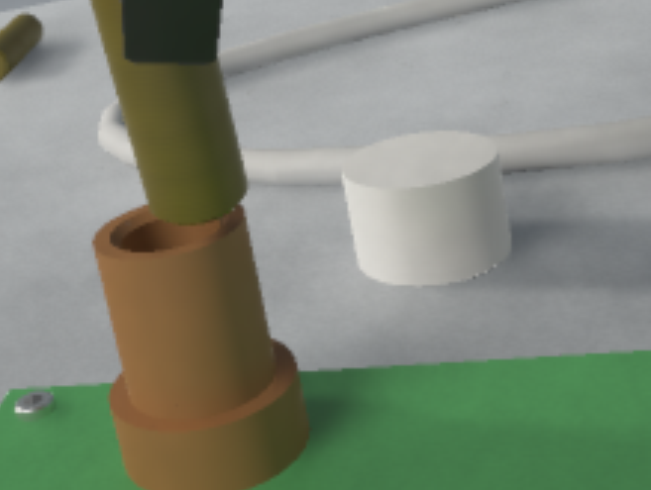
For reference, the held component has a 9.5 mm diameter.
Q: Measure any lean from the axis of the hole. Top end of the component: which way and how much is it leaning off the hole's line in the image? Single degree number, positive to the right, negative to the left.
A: -2°

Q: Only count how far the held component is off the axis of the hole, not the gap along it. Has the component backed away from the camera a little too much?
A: No

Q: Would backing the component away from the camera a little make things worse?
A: No

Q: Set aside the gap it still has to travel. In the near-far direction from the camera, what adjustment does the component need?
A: Move it farther from the camera.

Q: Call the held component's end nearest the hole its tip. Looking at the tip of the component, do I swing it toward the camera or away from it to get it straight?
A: Toward

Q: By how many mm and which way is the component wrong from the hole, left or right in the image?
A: 3.4 mm right

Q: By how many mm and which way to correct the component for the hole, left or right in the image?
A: 3.4 mm left
